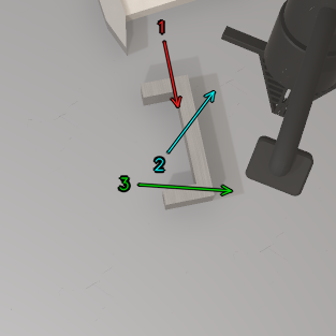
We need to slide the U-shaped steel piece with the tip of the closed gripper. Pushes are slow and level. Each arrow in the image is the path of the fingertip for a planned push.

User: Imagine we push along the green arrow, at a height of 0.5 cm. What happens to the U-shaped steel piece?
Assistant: It slides, and turns counterclockwise by about 35° (seen from above).
